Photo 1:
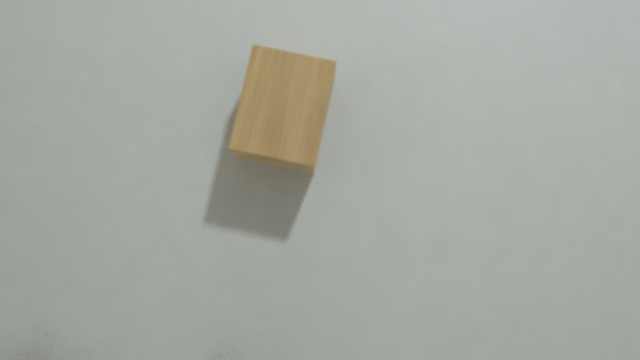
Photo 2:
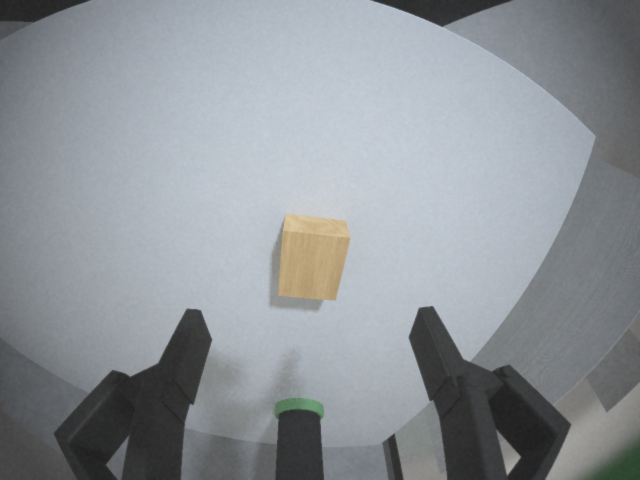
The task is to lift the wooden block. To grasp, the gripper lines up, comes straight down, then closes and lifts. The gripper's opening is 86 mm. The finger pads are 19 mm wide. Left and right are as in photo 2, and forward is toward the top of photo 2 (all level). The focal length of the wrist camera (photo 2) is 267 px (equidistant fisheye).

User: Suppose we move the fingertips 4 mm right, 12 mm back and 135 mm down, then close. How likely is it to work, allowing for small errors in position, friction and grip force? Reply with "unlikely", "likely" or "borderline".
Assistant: borderline

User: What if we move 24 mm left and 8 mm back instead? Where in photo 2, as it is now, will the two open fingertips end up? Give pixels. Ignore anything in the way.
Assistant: [165, 332] and [355, 339]

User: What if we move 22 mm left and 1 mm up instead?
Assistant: [163, 323] and [363, 328]

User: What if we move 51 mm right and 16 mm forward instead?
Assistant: [330, 297] and [517, 284]

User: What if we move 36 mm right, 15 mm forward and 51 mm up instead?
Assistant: [280, 442] and [555, 384]

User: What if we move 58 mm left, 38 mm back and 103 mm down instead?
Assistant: [190, 260] and [290, 261]

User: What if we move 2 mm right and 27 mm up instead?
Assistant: [193, 379] and [436, 374]

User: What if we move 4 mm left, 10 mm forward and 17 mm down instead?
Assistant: [202, 282] and [397, 281]

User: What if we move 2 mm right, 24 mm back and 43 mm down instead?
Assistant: [240, 299] and [385, 297]
